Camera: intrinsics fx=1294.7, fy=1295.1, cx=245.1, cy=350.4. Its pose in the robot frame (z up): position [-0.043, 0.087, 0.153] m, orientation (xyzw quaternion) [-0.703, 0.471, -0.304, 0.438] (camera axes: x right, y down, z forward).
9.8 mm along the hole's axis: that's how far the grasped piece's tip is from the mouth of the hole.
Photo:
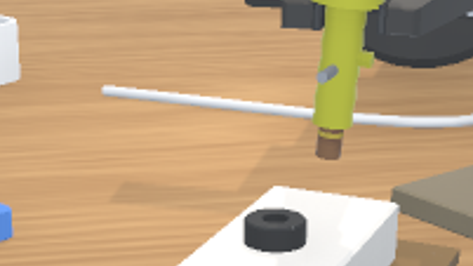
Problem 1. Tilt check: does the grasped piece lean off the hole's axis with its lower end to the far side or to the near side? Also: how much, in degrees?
1 degree to the far side

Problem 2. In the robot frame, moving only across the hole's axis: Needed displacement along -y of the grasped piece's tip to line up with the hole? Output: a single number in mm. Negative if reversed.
-6

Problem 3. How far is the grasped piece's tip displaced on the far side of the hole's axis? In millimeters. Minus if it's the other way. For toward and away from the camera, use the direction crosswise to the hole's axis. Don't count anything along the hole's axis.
8

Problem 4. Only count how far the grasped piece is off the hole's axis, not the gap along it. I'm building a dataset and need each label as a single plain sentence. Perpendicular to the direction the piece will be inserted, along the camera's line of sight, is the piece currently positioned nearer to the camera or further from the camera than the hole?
It is positioned further from the camera.

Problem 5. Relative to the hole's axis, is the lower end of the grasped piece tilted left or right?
Left

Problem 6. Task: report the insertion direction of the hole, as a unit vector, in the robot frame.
[0.00, 0.00, -1.00]

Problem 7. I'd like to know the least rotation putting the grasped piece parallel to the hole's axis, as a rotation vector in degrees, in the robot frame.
[-5, -1, 0]

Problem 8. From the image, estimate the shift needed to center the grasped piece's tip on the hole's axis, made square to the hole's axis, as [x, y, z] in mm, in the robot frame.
[-11.1, 6.3, 0.0]

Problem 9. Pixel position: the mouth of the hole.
(275, 218)

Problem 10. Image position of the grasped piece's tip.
(327, 156)

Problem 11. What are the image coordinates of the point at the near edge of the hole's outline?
(275, 222)

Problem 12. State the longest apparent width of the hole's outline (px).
27

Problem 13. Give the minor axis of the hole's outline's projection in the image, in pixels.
9

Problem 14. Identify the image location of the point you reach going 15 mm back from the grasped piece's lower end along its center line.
(337, 79)

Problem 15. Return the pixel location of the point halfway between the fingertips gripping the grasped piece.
(349, 18)

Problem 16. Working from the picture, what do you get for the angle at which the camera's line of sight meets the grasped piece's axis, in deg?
72

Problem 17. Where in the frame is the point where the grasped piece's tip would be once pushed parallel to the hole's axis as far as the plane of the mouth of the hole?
(325, 204)
